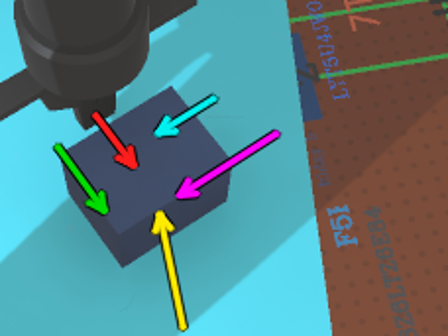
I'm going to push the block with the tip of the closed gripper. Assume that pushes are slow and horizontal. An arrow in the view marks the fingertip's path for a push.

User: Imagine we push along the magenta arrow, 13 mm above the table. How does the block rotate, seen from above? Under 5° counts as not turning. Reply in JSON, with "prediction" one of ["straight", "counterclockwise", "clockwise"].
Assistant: {"prediction": "clockwise"}
